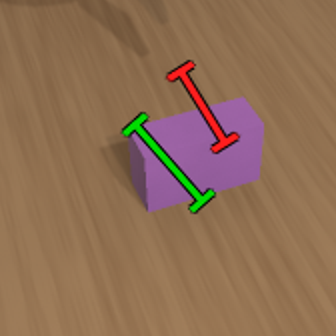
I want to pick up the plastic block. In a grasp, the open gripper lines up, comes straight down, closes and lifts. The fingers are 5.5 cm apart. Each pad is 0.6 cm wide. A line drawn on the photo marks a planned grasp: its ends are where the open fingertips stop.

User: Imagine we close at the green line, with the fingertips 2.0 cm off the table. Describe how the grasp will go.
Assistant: It's held firmly, and lifts cleanly.
